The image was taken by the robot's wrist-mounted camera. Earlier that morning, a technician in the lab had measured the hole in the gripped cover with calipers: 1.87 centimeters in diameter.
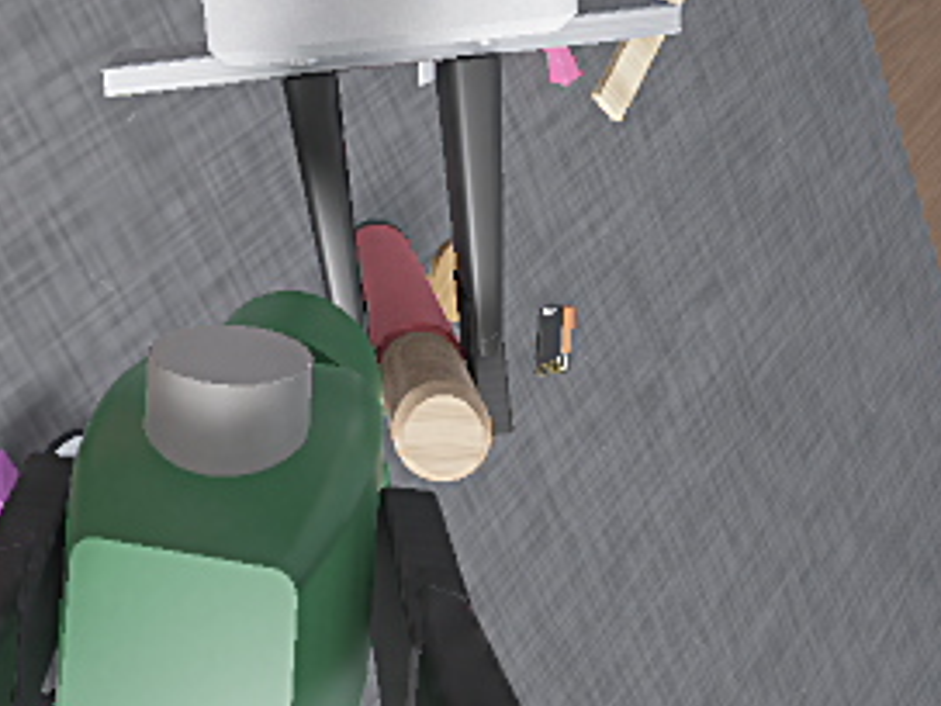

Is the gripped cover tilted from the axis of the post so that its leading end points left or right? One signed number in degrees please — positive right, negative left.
+9
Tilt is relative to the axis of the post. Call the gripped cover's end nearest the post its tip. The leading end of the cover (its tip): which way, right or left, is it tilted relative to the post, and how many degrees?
Right, 9°
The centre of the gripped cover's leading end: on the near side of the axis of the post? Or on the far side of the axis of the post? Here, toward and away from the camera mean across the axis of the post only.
near side
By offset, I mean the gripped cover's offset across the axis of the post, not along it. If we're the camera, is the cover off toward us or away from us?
toward us
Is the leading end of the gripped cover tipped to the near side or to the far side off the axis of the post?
far side
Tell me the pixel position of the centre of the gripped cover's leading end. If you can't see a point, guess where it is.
(293, 378)
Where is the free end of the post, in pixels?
(443, 435)
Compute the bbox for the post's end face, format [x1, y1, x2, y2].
[404, 396, 482, 475]
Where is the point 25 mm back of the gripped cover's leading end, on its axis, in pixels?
(267, 442)
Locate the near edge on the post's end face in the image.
(434, 396)
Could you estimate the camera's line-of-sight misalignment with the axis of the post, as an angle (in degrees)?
25
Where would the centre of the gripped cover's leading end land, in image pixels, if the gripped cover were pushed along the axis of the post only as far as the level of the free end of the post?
(291, 339)
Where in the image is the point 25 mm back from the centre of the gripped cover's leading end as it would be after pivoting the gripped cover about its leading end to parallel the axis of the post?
(297, 446)
